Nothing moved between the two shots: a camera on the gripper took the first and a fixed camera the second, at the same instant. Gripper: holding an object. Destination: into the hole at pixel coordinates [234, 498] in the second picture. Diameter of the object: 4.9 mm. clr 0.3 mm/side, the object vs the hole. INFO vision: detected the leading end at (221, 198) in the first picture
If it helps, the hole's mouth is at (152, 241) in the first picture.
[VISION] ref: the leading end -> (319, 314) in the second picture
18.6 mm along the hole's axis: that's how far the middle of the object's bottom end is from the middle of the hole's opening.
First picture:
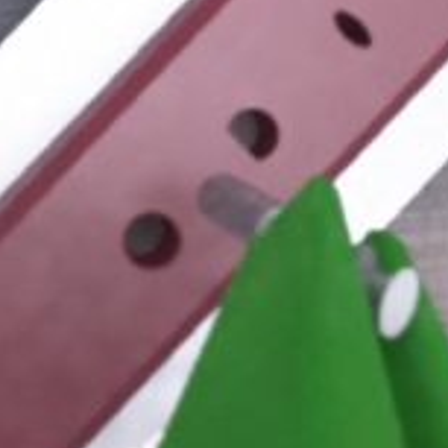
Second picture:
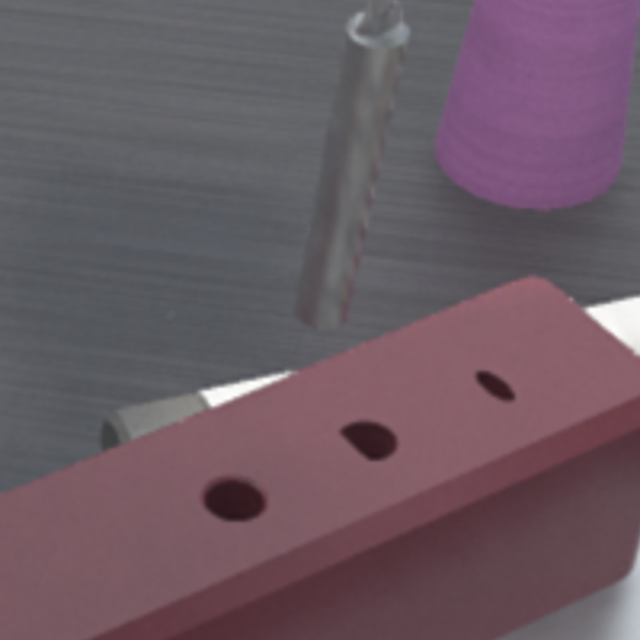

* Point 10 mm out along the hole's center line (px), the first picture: (161, 249)
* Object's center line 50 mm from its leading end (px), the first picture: (335, 265)
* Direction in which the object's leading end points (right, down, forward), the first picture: [-0.22, -0.12, 0.97]
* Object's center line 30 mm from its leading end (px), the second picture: (376, 37)
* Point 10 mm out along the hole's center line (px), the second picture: (243, 417)
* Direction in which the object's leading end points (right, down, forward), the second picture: [-0.01, 0.66, 0.76]
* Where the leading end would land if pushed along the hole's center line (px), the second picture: (298, 468)
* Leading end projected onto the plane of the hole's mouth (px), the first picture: (199, 187)
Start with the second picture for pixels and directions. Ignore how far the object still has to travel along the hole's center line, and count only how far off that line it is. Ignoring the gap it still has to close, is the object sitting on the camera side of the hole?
No
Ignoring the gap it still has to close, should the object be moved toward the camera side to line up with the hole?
Yes
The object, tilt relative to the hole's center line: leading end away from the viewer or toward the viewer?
Away
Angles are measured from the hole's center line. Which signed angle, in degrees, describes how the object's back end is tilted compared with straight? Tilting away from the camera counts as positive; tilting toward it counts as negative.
-3°
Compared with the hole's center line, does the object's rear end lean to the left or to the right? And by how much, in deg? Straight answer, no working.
Right, 3°
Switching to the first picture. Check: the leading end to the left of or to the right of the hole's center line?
Right
